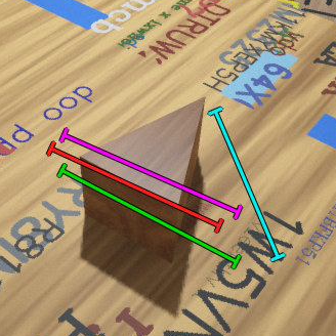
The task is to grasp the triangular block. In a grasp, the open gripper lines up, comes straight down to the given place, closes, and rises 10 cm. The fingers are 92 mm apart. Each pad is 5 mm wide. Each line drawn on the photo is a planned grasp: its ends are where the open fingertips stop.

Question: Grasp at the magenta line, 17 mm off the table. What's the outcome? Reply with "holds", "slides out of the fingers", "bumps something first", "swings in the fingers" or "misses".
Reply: holds
